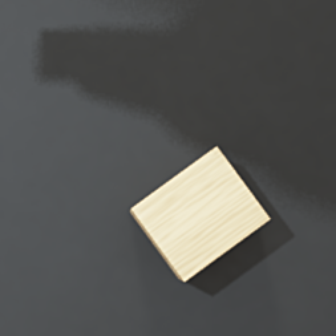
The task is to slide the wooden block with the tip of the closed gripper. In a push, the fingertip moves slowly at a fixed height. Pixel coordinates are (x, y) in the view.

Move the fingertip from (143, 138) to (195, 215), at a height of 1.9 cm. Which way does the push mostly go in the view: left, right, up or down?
down

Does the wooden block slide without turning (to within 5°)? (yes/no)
yes
